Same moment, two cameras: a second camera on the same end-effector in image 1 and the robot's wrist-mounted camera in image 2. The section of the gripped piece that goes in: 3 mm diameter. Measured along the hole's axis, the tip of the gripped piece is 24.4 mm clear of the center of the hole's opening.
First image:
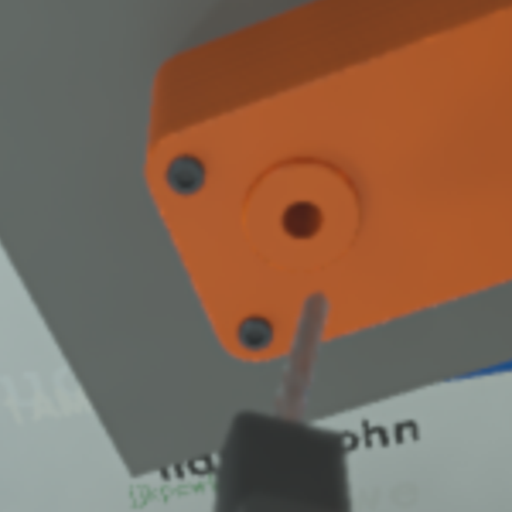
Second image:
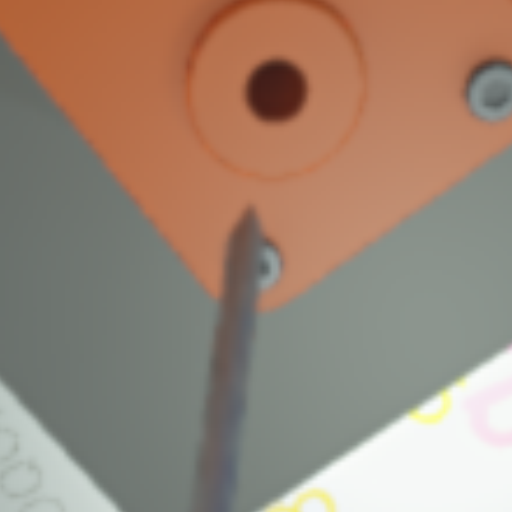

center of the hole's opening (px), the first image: (302, 220)
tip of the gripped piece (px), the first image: (319, 292)
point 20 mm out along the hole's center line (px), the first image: (310, 298)
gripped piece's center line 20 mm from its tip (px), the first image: (302, 358)
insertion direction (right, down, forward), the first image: [-0.02, -0.68, 0.74]
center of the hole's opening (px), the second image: (276, 91)
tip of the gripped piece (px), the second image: (251, 205)
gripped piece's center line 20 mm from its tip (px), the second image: (230, 369)
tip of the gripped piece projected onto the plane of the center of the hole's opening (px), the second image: (236, 94)
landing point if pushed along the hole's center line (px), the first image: (309, 196)
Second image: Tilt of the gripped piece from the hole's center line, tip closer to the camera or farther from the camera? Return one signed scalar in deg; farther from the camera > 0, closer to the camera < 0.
-10
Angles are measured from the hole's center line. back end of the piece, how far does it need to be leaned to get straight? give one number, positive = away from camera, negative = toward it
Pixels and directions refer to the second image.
-10°
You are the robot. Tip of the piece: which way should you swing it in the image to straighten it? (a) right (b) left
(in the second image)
b
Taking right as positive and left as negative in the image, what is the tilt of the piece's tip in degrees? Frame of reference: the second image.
9°
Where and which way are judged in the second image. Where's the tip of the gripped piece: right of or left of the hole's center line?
left
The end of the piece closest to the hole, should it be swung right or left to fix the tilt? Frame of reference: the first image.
It should be swung left.
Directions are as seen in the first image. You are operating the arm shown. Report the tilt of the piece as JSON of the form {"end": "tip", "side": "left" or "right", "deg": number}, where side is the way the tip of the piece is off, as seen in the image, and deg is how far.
{"end": "tip", "side": "right", "deg": 8}
